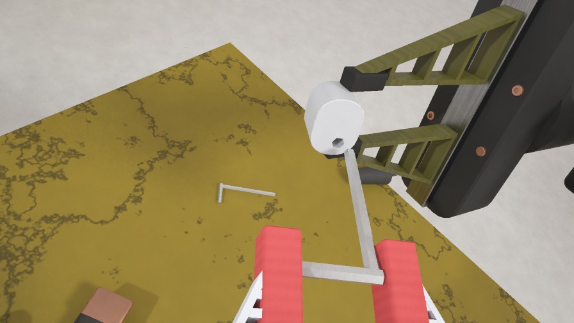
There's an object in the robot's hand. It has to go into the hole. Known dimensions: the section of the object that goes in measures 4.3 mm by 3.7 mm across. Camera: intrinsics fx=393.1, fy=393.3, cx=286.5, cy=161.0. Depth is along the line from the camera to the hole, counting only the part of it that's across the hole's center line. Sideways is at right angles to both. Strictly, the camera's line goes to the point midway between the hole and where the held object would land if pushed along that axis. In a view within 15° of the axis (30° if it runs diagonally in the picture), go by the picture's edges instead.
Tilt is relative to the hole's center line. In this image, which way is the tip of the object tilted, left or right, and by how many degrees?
Right, 6 degrees

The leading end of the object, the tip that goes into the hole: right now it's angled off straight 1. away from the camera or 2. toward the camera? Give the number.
1

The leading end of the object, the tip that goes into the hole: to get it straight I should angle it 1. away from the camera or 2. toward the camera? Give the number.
2

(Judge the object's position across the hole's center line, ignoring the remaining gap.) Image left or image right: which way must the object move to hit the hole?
Image left

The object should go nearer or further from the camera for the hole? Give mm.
Nearer, 3.3 mm.

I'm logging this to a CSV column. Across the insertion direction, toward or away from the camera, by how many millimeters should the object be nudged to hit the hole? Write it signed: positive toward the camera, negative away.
3.3

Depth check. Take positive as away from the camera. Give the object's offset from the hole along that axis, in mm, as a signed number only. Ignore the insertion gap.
+3.3
